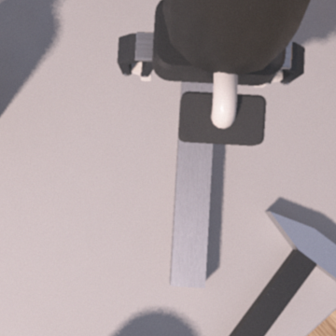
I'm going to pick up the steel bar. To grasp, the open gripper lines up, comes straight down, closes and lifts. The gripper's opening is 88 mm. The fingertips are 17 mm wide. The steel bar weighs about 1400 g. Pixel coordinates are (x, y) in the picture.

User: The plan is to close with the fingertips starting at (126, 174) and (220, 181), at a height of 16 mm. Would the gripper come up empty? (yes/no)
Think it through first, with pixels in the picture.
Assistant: Way in: clear.
The fingers overlap it by 14 mm from their tips.
Width at the pads: 30 mm
Once gripped, the pads press on it head-on.
Weight: about 1400 g
Center of mass: (192, 180), 1 mm horizontally from the middle of where it's gripped
The pads can hold that.
Answer: no
